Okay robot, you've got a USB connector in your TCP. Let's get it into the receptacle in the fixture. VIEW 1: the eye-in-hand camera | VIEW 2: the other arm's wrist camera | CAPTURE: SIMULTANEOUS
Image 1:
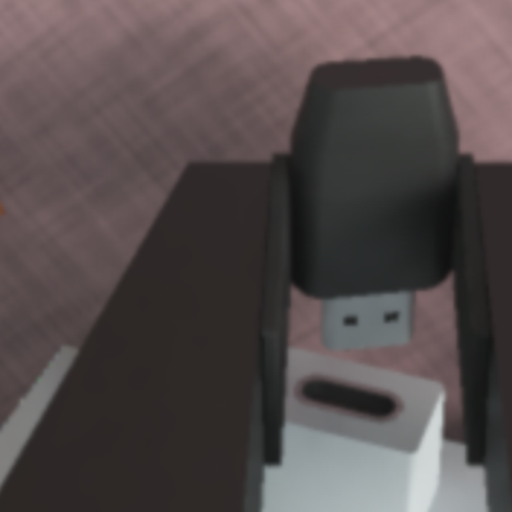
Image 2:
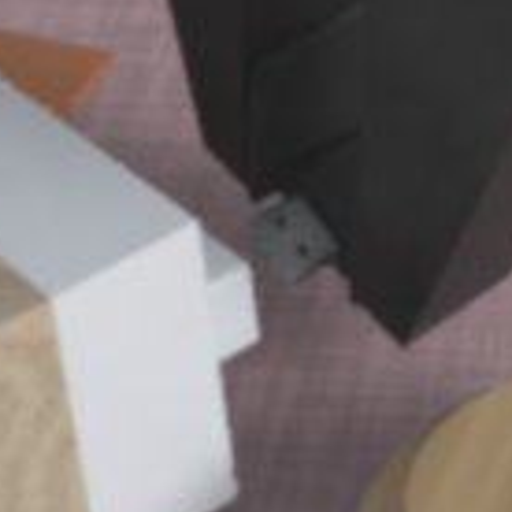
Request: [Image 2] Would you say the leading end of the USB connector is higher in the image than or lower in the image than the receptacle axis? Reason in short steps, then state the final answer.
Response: Tip at [262, 257], receptacle at [206, 268]
Gap along the axis ≈ 5.8 mm
Pushed straight in, it lands at [214, 283]
Its miss has a component of 17.4 px down in the image
Scale that way ≈ 10.31 px/mm
Offset = 17.4 / 10.31 = 1.7 mm
Final answer: lower

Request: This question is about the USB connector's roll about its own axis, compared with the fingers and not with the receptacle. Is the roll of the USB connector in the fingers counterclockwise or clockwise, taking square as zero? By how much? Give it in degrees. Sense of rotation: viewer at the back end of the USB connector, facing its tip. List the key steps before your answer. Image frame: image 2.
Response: Across its tip, its midline runs from [238, 225] to [286, 289]
Square in the fingers, that would run from [237, 229] to [287, 285]
So it's rolled about 10° counterclockwise
Final answer: 10 degrees counterclockwise

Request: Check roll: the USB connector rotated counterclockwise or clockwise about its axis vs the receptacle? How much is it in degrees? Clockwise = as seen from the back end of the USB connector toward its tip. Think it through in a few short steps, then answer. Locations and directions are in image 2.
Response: Across its tip, its midline runs from [238, 225] to [286, 289]
Matched to the receptacle, that would run from [237, 239] to [287, 275]
So it's rolled about 28° counterclockwise
Final answer: 28 degrees counterclockwise
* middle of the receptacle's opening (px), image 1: [348, 398]
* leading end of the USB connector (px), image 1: [367, 340]
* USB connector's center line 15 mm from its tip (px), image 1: [372, 197]
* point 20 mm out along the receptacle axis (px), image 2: [365, 180]
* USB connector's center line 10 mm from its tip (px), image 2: [341, 213]
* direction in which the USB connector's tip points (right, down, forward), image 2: [-0.78, 0.42, -0.46]
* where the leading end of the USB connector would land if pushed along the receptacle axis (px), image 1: [365, 392]
